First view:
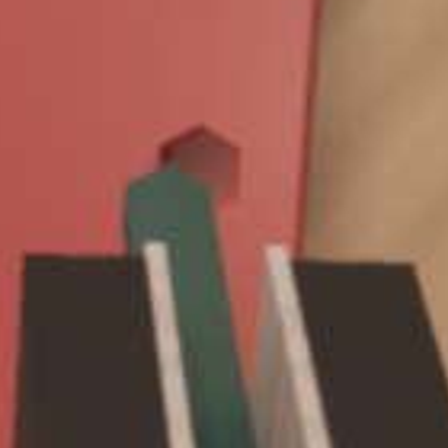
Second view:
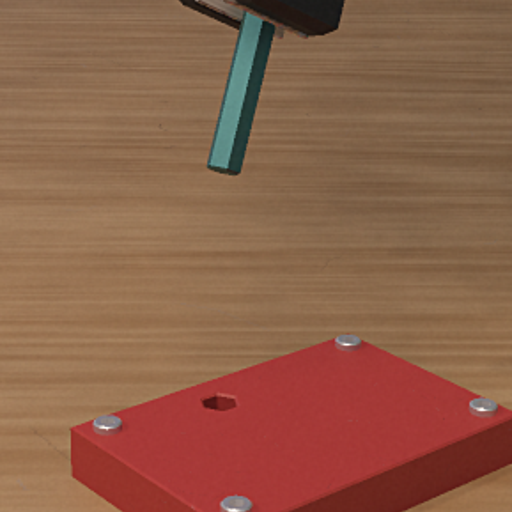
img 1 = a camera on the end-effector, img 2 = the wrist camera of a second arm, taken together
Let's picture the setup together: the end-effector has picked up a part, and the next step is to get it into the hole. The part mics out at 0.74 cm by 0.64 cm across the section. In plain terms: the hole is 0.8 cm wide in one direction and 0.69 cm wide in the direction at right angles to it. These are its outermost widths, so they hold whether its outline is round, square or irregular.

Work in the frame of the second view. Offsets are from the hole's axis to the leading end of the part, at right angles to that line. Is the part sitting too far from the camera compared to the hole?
Yes

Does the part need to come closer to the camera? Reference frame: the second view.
Yes.

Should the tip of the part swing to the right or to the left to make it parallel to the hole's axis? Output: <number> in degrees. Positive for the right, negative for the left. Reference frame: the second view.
12

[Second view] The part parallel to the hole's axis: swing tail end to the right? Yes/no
No

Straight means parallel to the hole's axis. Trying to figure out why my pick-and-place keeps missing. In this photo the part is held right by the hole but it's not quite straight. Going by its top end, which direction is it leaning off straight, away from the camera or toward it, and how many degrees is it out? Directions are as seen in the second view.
Away from the camera, 25°

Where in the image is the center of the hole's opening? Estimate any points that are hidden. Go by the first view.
(197, 172)

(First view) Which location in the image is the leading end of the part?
(165, 203)

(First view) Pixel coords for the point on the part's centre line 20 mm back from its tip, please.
(185, 341)

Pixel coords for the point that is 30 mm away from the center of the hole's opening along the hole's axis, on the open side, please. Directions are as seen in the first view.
(165, 181)

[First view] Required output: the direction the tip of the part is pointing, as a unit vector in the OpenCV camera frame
[0.02, -0.54, 0.84]

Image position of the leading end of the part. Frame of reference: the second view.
(222, 171)

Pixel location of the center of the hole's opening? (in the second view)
(219, 401)

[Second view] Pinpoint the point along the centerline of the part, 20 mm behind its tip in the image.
(246, 74)

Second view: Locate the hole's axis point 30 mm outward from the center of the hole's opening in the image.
(223, 270)

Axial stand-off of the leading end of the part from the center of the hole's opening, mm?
50.2 mm

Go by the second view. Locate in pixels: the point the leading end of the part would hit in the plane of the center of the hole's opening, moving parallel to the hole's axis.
(217, 397)

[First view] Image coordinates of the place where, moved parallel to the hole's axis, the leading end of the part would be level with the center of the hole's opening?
(217, 184)
